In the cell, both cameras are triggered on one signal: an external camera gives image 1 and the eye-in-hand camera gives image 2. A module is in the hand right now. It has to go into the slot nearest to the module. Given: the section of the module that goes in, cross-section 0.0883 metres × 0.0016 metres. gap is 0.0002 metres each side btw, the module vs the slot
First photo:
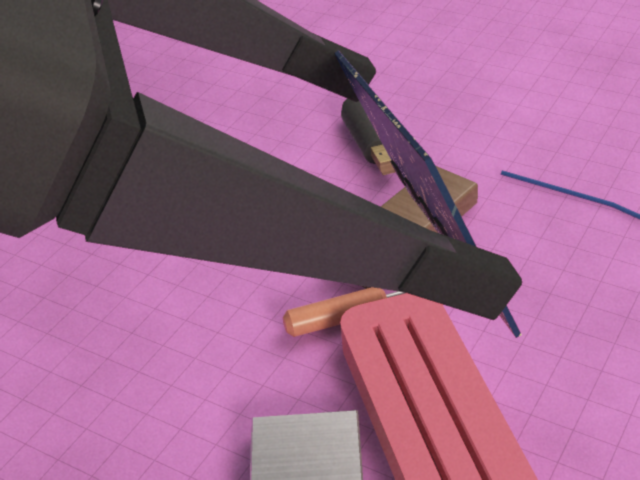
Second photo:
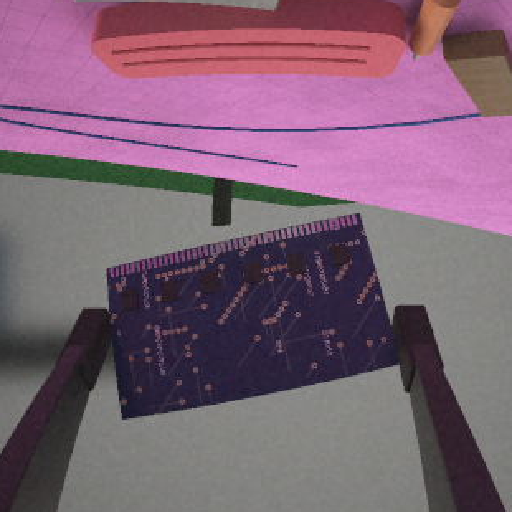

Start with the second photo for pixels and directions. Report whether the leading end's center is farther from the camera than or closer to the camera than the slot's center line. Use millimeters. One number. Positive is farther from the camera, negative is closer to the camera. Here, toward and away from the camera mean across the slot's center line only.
0
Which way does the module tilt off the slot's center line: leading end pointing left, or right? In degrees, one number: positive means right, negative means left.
-10.2
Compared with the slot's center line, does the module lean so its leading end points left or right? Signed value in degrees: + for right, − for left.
-10.2
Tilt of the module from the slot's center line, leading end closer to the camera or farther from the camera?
Farther
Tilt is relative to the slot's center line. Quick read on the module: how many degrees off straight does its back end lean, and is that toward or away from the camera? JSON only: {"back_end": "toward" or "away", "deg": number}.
{"back_end": "toward", "deg": 22.9}
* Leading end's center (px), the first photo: (457,254)
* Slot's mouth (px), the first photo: (453,412)
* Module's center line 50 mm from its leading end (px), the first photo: (377,101)
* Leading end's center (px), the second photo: (229,240)
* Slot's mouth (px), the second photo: (239,58)
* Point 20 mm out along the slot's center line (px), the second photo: (235,110)
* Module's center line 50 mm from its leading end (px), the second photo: (256,391)
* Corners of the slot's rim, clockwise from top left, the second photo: (125,63), (361,60), (360,63), (127,65)
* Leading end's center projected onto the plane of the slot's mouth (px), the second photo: (239,58)
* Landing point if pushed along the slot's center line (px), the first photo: (453,412)
